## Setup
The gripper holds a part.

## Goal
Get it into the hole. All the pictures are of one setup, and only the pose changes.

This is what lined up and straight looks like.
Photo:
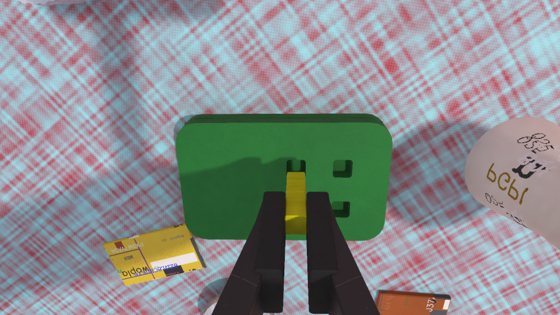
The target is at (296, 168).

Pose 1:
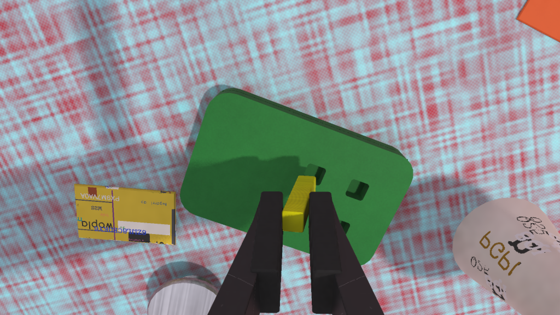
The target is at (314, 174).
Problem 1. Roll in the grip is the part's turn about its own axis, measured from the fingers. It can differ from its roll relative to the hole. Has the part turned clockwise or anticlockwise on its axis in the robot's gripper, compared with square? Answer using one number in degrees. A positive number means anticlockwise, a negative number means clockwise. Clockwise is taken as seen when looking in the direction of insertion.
0
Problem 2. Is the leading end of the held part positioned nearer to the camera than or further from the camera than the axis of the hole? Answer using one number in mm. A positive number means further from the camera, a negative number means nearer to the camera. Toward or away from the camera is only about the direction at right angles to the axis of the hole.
0
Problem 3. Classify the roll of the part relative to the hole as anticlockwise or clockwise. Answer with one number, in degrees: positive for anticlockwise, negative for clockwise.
21
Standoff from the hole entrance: 9 mm

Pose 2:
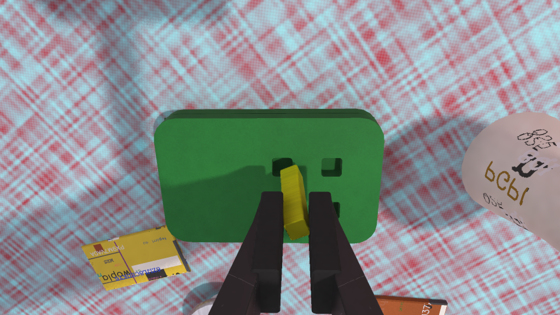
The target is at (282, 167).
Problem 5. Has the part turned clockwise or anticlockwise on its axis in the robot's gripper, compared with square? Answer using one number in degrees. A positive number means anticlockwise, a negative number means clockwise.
22
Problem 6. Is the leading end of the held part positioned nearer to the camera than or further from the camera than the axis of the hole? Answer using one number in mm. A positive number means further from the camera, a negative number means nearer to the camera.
2
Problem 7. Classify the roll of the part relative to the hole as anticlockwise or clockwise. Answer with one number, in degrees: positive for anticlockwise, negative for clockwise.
22
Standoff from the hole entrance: 2 mm

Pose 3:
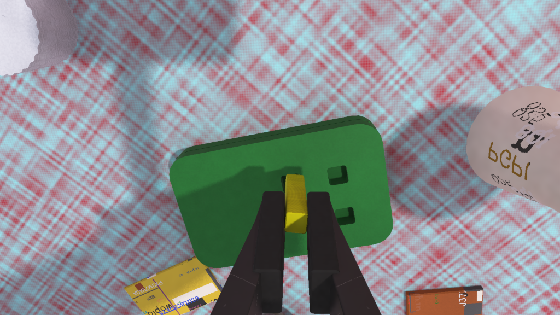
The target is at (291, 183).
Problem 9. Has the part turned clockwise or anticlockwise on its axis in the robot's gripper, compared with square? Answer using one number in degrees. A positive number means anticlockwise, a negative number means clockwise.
-5
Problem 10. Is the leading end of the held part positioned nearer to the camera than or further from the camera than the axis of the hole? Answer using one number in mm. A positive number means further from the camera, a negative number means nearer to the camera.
-4
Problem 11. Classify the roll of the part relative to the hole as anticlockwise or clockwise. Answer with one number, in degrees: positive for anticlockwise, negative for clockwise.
-17
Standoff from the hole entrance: 8 mm

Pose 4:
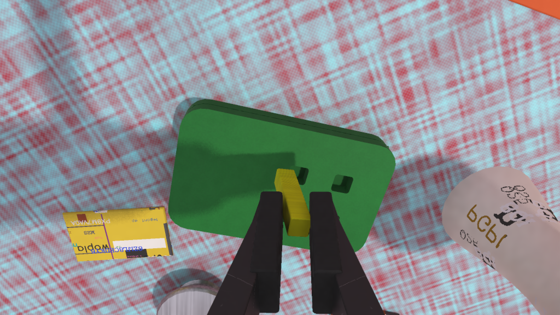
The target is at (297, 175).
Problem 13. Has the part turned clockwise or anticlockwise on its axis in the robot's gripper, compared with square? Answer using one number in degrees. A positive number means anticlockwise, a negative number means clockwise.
-11
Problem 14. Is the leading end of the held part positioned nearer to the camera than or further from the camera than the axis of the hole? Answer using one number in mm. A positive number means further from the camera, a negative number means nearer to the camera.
-5
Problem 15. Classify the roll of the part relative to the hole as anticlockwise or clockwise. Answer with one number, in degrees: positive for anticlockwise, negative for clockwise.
3
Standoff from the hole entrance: 8 mm

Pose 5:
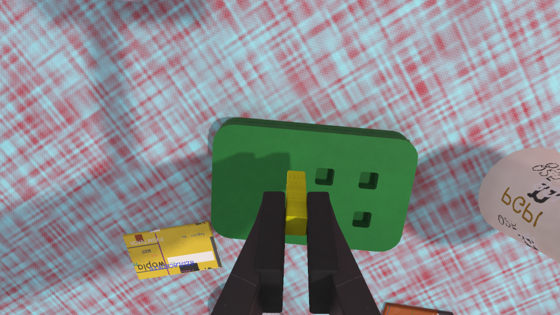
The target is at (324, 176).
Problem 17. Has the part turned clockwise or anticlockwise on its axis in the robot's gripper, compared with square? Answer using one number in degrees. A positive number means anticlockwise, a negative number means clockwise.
-4
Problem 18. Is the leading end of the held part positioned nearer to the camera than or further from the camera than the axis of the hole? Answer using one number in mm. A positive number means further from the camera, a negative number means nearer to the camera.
-9
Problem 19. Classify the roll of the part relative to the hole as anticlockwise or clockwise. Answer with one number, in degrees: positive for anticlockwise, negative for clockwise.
1
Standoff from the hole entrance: 20 mm

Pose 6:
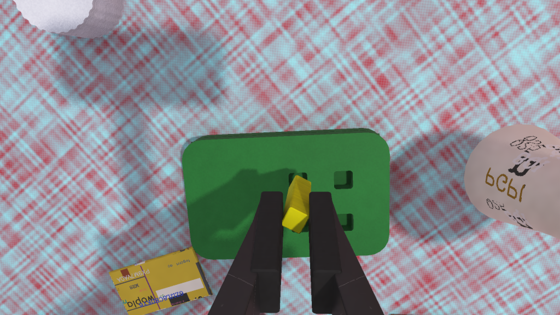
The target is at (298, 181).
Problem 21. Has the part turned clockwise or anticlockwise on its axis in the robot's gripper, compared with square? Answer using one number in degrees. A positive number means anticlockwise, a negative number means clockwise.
-27
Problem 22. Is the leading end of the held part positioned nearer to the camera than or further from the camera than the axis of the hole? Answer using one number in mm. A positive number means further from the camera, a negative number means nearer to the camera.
-3
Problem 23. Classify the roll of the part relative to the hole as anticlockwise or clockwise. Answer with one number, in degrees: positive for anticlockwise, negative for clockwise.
-30
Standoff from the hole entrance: 15 mm

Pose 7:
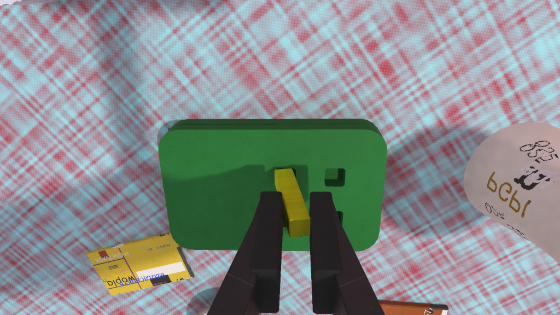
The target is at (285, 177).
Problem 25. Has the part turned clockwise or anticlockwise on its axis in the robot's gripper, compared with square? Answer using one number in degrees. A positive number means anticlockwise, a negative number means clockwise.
0
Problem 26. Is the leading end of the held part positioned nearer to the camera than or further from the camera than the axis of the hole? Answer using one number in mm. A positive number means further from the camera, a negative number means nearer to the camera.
-1
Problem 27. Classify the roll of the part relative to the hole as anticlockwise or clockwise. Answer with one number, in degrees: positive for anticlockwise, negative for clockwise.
0
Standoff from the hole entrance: 2 mm
